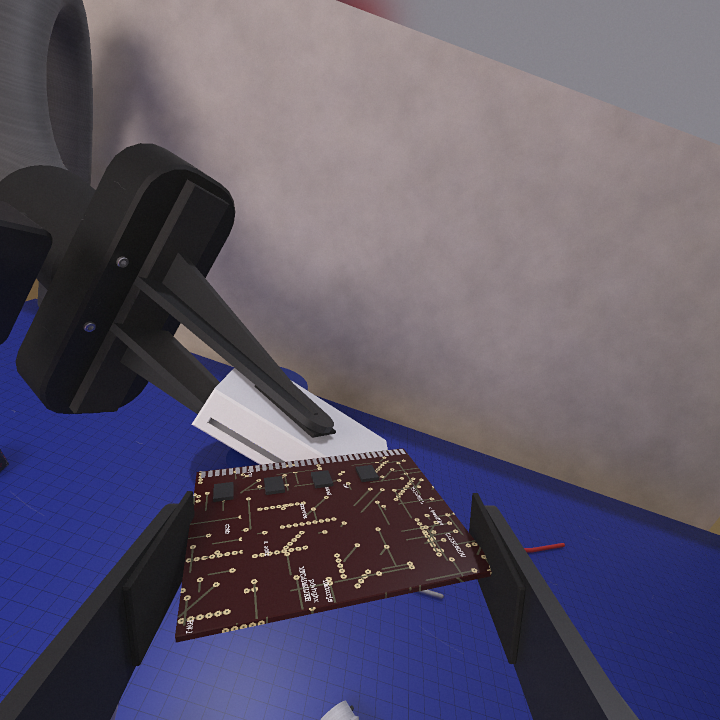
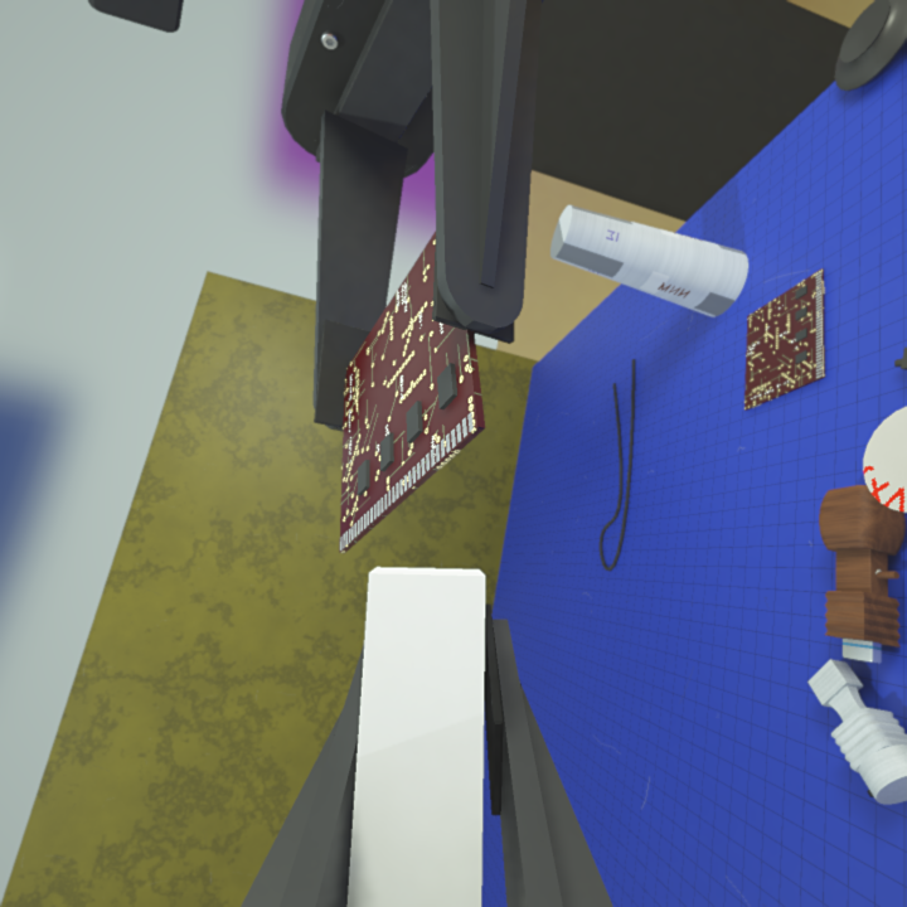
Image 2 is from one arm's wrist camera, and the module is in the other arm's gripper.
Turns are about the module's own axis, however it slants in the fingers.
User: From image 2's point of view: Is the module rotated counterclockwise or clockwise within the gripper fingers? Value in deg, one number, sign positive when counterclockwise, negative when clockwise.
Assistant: 0
